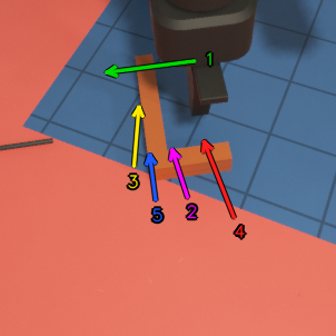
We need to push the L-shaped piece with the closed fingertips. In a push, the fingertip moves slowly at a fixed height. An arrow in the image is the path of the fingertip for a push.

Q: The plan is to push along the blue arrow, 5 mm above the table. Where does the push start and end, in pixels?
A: From [155, 200] to [149, 154]

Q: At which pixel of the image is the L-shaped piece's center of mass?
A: [165, 127]

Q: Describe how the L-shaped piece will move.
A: It slides, and turns clockwise by about 5° (seen from above).
